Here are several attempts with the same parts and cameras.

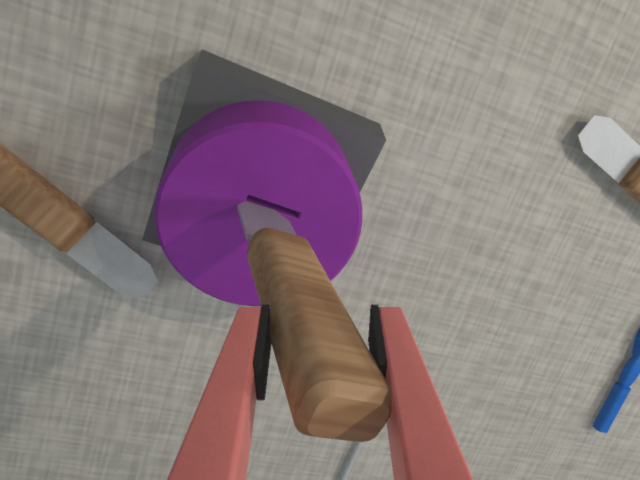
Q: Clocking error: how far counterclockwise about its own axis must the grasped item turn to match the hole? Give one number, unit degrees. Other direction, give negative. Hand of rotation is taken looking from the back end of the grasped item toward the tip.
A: 1
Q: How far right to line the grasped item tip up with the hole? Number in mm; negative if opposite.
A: 5
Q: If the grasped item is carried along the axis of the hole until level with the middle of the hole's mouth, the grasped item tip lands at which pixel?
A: (260, 204)
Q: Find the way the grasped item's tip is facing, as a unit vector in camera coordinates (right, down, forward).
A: [-0.25, -0.42, 0.87]

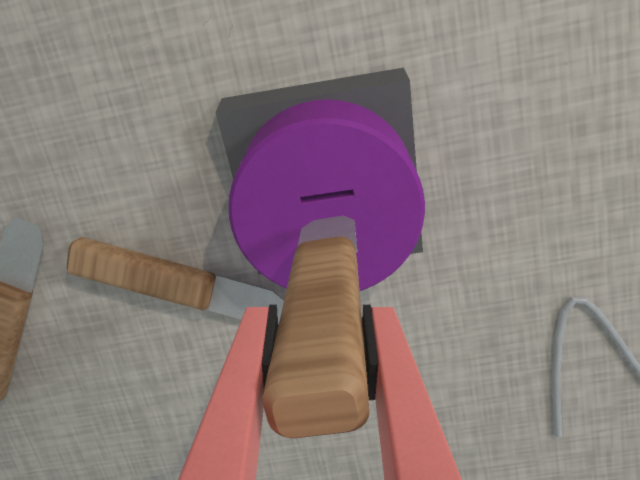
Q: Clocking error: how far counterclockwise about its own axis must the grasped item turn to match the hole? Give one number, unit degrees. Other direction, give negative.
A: -1
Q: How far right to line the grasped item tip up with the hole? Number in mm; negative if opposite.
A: -1
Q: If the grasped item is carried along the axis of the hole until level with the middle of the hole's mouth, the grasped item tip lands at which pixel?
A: (328, 207)
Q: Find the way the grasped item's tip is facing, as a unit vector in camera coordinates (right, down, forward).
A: [0.04, -0.36, 0.93]

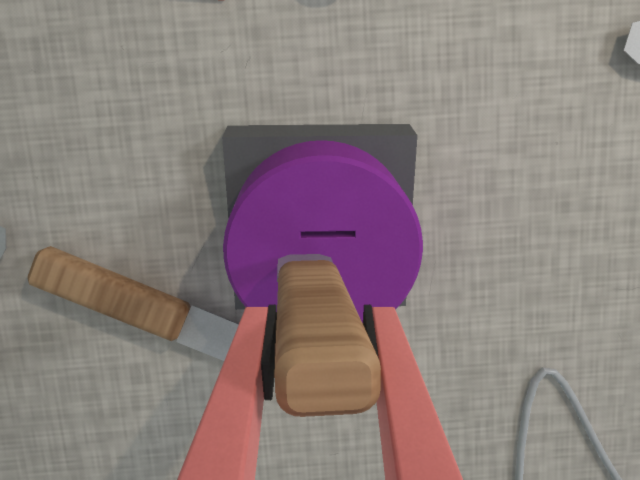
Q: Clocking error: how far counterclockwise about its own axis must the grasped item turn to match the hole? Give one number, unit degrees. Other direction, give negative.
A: 0
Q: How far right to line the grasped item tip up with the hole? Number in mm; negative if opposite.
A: 10
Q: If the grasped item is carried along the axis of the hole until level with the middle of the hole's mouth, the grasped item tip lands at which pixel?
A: (303, 252)
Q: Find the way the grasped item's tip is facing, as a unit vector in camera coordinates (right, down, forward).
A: [-0.07, -0.18, 0.98]

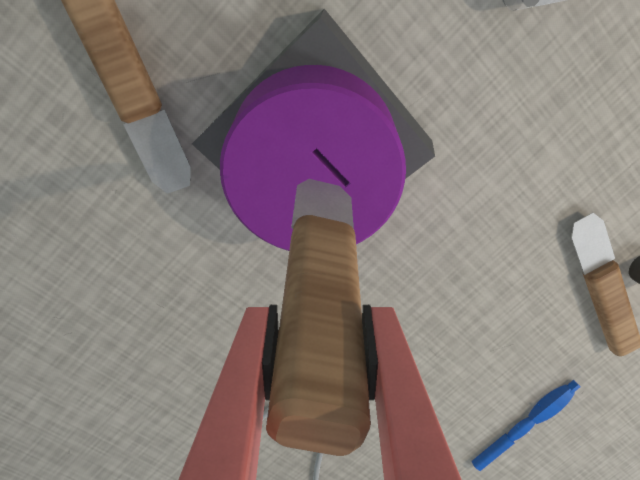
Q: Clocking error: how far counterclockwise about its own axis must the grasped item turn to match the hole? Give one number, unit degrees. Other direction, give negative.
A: -34
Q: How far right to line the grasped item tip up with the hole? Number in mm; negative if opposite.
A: 3
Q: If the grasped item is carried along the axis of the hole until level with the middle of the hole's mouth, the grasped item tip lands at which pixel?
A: (324, 155)
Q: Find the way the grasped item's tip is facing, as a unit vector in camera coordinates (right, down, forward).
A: [0.02, -0.52, 0.85]

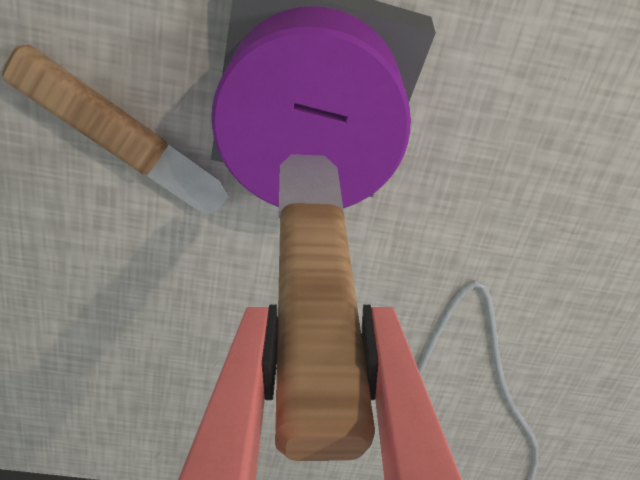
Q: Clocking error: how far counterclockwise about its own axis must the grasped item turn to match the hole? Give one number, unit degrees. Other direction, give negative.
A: -10
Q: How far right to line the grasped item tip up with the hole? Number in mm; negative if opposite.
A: 3
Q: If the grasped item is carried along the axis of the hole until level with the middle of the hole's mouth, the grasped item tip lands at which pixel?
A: (310, 126)
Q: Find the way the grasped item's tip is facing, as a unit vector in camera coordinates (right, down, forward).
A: [-0.05, -0.64, 0.77]

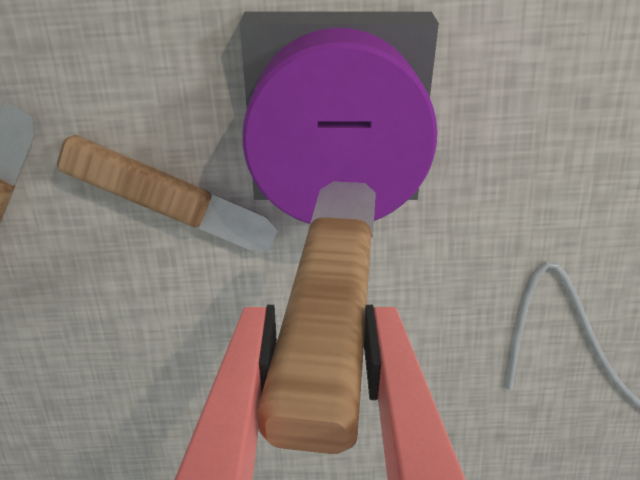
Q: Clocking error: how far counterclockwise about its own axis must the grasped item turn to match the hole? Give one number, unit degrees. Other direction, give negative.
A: 0
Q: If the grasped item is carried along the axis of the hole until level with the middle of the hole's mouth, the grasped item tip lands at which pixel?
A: (346, 155)
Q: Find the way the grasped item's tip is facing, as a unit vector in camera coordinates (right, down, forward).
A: [0.12, -0.52, 0.84]

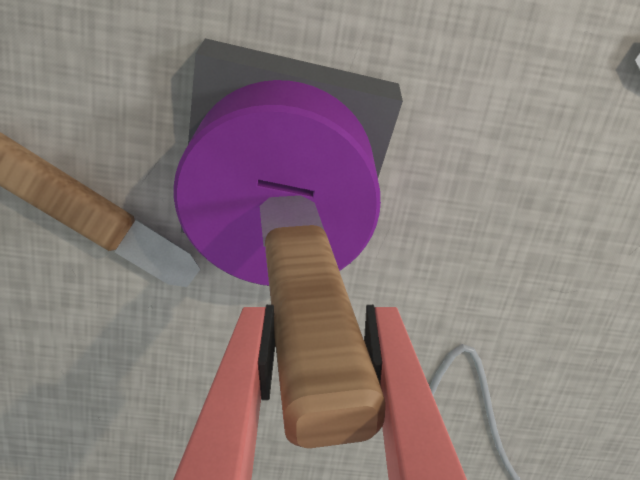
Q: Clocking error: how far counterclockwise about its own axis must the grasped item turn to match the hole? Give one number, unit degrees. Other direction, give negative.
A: -13
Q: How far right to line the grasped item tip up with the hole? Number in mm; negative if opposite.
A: 0
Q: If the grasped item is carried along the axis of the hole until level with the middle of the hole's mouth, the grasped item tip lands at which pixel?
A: (285, 193)
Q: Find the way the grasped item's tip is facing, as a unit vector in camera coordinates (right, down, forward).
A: [-0.15, -0.46, 0.88]

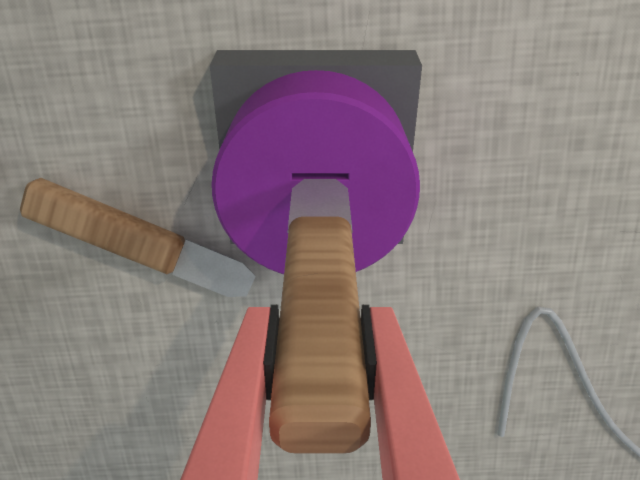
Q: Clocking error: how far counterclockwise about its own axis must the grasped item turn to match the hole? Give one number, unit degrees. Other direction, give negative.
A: 0
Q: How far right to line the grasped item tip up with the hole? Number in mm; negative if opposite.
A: 0
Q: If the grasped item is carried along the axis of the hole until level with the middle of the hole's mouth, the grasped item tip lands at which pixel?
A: (320, 176)
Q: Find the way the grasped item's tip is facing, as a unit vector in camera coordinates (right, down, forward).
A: [0.00, -0.54, 0.84]
